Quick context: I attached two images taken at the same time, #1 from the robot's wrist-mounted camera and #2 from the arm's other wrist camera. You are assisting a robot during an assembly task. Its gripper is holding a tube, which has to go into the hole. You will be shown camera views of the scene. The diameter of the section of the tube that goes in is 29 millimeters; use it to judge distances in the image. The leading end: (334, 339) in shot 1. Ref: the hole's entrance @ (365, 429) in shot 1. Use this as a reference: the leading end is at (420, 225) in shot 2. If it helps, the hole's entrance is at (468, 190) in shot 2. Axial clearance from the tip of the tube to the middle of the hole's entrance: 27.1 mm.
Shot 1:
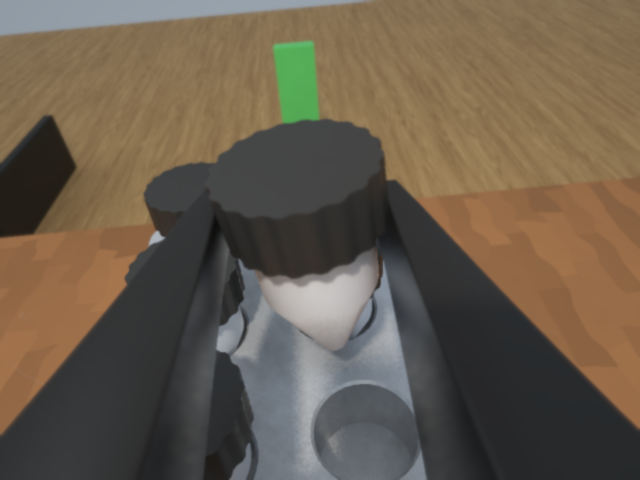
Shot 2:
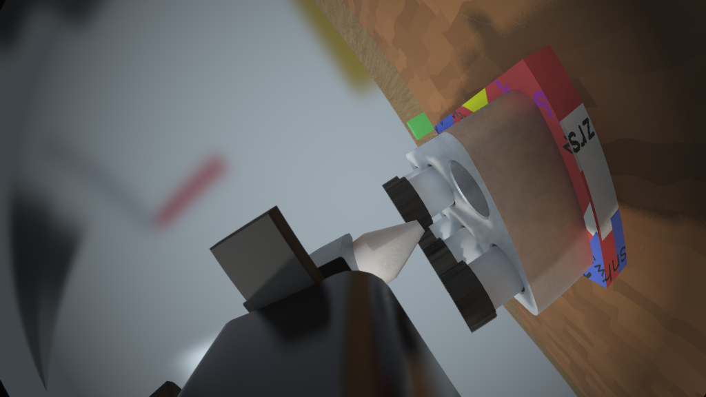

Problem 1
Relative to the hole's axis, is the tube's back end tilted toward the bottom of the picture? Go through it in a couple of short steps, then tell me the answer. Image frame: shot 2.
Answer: Leading end at (420, 225)
30 mm back along its center line: (374, 259)
If it were straight, that would be at (371, 255)
The difference has a component of 5.0 px toward the bottom of the picture
At about 1.89 px/mm, that's 5.0 / 1.89 = 2.6 mm
Its back end leans asin(2.6 / 30) = 5° that way, so its leading end points toward the top of the picture
Final answer: yes
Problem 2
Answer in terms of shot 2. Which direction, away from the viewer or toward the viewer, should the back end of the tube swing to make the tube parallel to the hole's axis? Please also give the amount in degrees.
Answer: 2° toward
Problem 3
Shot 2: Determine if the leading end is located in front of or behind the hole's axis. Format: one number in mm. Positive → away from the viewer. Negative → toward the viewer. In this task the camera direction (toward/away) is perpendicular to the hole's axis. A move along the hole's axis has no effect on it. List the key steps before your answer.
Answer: Shot 2: leading end at (420, 225), hole at (468, 190)
Shot 1: leading end at (334, 339), hole at (365, 429)
Let g be the gap along the axis, d the offset away from shot 2's camera, and s the offset downward in shot 2
s ≈ 1.6 mm
In shot 2 it looks 30.1 mm out along the axis: 0.96 g + 0.28 d = 30.1
In shot 1 it looks 22.8 mm out along the axis: 0.45 g + 0.78 d - 0.44 s = 22.8
Solving: g = 27.1 mm, d = 14.5 mm
Final answer: 14.5
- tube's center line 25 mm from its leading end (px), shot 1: (320, 278)
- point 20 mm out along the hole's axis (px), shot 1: (365, 392)
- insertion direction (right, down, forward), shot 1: [0.07, 0.77, 0.64]
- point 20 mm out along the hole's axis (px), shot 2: (433, 213)
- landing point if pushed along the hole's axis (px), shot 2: (463, 197)
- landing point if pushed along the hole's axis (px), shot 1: (338, 392)
